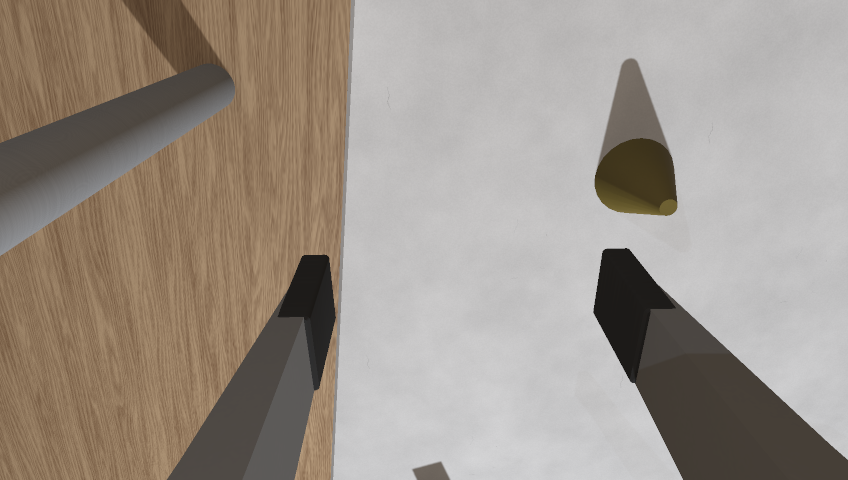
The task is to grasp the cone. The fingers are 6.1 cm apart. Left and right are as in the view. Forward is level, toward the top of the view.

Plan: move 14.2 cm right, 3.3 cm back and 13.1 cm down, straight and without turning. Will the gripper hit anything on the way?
Yes

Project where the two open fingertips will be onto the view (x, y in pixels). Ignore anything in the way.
(668, 201) and (793, 198)

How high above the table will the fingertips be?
2.7 cm

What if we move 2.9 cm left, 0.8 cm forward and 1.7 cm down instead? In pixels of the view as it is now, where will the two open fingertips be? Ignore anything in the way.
(226, 226) and (468, 221)

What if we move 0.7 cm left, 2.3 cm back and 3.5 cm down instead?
(331, 290) and (528, 286)
